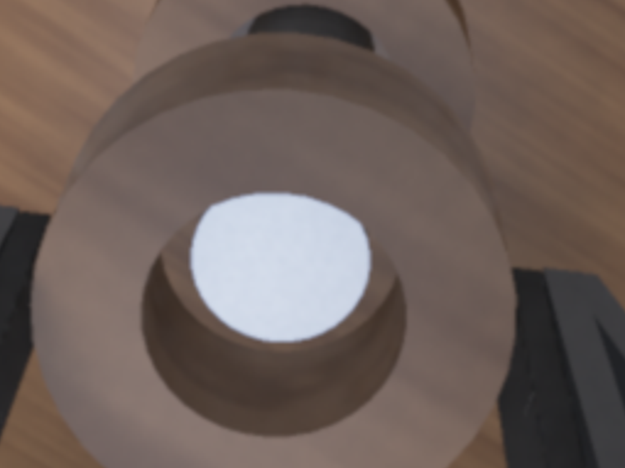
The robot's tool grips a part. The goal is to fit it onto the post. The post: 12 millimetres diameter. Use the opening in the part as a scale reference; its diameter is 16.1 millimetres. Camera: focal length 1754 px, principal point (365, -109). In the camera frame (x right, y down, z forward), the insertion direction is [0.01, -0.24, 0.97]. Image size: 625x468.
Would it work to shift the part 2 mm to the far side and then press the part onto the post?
Yes. It's already straight, so go ahead.
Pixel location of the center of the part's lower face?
(281, 241)
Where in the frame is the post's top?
(280, 260)
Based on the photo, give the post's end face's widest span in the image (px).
177
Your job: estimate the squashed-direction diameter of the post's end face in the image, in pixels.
162
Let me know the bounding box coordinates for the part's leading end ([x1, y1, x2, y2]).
[62, 32, 501, 438]
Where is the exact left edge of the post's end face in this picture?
(192, 248)
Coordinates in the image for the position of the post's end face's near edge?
(292, 178)
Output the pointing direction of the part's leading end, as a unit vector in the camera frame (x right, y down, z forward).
[0.00, -0.24, 0.97]
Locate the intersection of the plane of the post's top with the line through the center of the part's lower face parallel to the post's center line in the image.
(282, 231)
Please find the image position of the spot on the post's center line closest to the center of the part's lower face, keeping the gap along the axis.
(279, 270)
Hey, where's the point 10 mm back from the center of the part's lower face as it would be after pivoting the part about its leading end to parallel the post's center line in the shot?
(271, 311)
